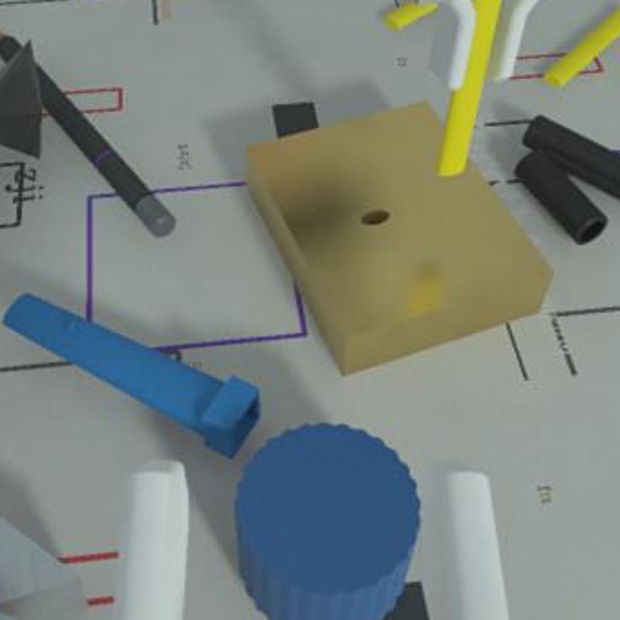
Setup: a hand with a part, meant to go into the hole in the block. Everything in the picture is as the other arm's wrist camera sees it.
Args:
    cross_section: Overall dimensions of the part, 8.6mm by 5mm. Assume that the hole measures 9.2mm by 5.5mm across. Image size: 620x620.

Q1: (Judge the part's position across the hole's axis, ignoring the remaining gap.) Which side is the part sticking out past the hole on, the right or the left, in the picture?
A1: right

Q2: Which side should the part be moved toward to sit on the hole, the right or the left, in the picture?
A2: left

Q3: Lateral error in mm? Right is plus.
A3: 19.0 mm
